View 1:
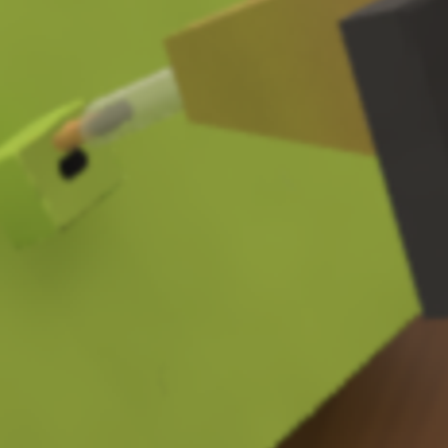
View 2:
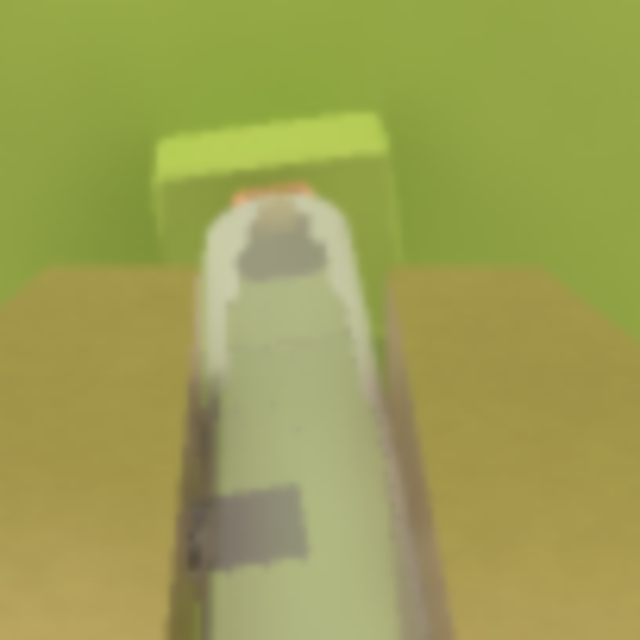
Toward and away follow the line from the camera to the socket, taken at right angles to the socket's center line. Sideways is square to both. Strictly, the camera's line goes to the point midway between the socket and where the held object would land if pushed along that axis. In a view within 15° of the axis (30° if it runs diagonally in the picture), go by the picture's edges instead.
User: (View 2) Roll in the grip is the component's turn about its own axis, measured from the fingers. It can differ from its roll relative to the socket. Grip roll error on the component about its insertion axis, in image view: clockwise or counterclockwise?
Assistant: counterclockwise
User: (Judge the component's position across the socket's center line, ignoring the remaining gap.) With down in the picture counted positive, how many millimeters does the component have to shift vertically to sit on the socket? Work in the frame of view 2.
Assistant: 3 mm
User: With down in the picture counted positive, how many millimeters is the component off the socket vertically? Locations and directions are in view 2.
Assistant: -3 mm
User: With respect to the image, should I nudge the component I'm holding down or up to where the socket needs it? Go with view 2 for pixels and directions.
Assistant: down
